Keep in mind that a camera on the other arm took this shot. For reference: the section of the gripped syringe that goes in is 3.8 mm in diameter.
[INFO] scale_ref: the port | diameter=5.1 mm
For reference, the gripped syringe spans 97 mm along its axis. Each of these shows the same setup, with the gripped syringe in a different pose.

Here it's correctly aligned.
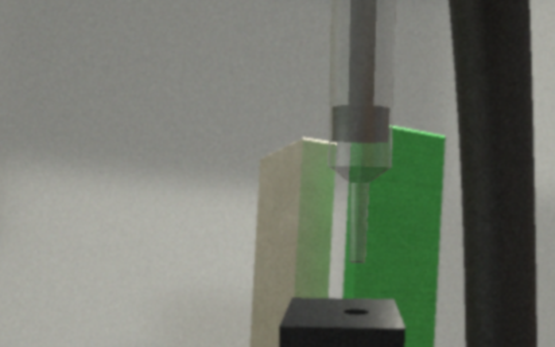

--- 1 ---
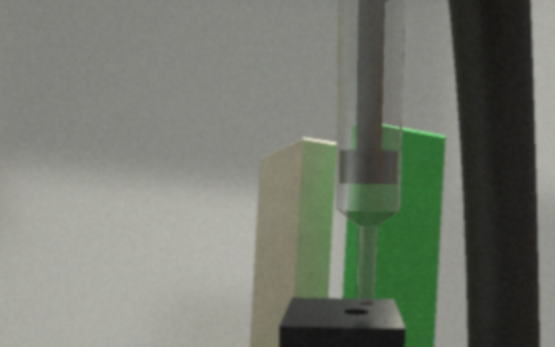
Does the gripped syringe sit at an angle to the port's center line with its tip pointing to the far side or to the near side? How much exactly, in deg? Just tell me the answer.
far side, 1 degree
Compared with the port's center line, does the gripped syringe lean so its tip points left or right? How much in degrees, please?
0 degrees
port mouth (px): (356, 311)
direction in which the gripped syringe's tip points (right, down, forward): [-0.01, 0.98, 0.17]
